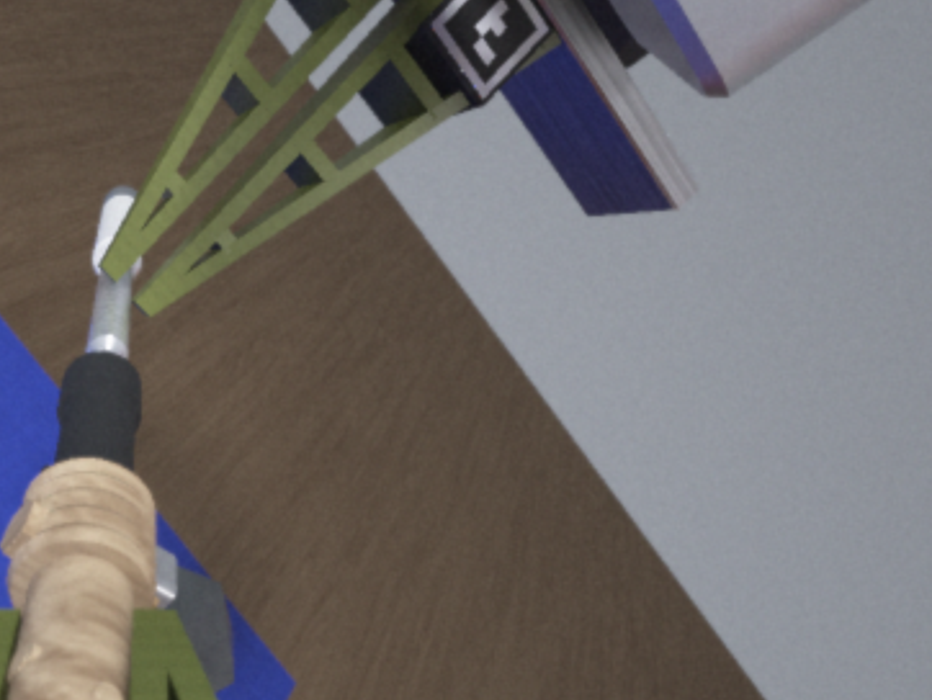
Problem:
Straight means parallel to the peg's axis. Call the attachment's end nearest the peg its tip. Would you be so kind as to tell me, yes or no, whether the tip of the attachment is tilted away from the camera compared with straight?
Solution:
No

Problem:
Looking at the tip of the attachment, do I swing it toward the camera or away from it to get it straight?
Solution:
Away
